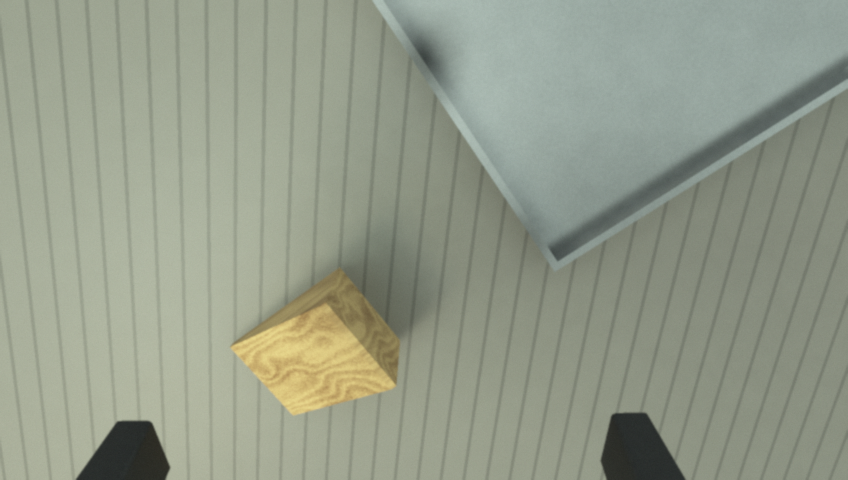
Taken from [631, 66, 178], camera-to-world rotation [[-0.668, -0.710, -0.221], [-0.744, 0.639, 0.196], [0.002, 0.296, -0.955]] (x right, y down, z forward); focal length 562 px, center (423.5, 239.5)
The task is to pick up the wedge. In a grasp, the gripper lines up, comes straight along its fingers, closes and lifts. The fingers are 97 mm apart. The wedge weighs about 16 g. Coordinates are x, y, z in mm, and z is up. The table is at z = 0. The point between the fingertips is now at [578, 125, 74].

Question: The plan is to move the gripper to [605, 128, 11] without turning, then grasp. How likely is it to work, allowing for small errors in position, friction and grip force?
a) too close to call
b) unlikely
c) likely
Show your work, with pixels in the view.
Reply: Open fingertips: [175, 269] and [482, 263]
Their height above the table: 11 mm
Way in: clear.
The fingers overlap it by 21 mm from their tips.
They only catch its edge, so the first finger pushes it aside.
Answer: b
